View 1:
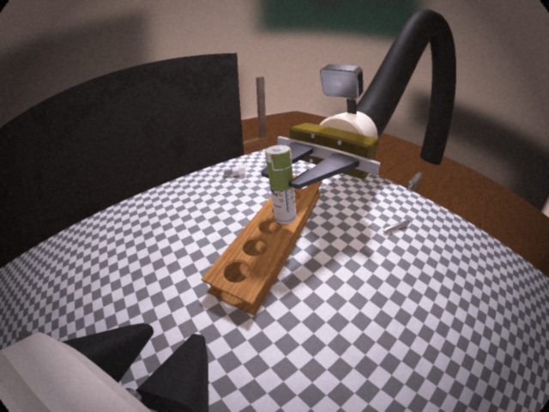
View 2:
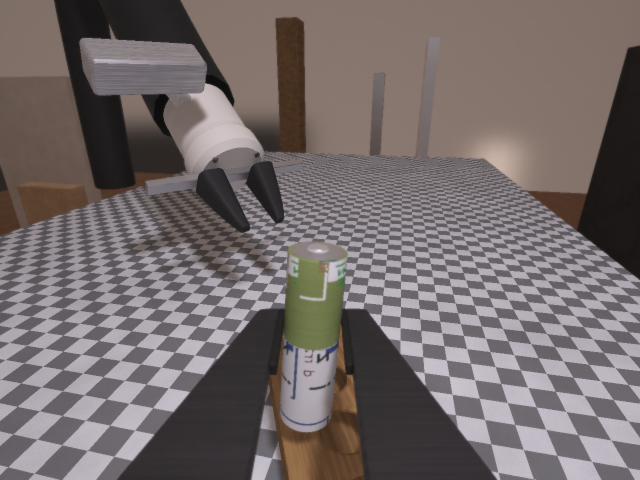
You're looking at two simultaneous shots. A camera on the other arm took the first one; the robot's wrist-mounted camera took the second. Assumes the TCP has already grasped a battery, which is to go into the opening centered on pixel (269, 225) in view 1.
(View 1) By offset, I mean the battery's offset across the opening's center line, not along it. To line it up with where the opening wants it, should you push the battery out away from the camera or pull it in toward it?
Push out

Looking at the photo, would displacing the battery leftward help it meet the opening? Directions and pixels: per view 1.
Yes

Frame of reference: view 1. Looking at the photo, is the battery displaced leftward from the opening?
No

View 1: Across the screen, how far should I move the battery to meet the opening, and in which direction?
17 mm to the left

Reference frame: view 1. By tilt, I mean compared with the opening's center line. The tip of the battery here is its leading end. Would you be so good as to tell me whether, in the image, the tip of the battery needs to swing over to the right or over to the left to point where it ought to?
It needs to swing 6° over to the left.

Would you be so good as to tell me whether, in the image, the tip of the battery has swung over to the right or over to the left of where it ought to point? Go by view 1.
It has swung 6° over to the right.

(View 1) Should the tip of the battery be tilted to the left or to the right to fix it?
The tip should be tilted to the left.
